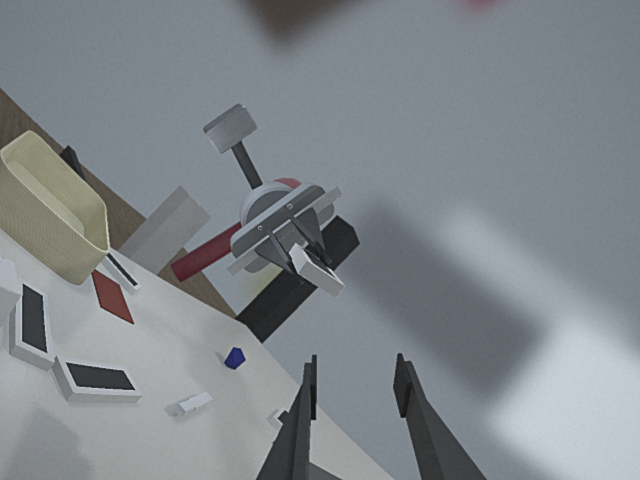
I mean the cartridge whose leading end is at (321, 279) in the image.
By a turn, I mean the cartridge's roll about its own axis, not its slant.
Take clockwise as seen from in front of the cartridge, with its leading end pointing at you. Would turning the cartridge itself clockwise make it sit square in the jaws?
yes
